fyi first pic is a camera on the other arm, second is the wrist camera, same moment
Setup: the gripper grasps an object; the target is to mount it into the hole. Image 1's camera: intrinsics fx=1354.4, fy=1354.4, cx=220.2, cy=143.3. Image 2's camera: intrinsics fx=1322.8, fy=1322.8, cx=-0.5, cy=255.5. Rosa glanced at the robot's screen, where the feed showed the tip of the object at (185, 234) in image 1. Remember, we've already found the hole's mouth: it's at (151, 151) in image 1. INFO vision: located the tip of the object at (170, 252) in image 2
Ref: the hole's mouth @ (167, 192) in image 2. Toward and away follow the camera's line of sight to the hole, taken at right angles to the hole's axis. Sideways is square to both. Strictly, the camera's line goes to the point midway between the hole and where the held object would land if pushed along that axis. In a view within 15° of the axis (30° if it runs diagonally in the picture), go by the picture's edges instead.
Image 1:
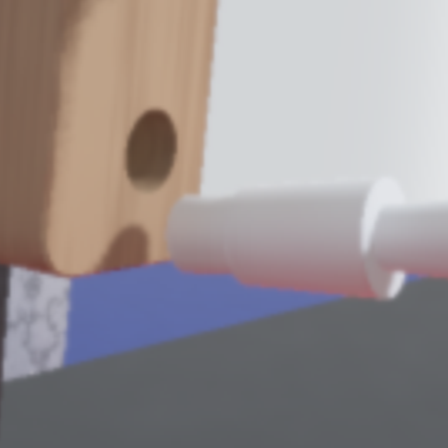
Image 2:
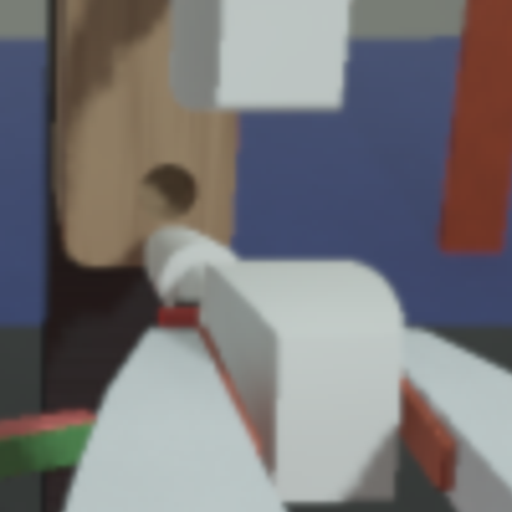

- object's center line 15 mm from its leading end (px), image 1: (320, 236)
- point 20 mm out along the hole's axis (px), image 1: (322, 179)
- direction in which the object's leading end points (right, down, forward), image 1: [-0.87, 0.02, 0.50]
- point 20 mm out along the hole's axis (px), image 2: (186, 236)
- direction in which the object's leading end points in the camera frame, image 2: [-0.07, -0.20, 0.98]
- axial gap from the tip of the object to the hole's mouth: 5.1 mm
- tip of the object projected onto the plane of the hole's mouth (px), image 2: (166, 240)
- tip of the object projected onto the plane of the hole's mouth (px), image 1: (145, 225)
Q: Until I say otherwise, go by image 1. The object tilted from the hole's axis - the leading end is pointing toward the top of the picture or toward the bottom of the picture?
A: down
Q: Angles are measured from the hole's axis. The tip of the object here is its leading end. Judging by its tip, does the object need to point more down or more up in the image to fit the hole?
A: up
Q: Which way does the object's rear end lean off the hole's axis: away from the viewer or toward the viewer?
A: away
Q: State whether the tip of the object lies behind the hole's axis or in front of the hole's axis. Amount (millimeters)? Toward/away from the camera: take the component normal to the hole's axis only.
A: 1.3 mm behind
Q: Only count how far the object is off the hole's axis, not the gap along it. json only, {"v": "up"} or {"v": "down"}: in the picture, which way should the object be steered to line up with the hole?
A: {"v": "up"}
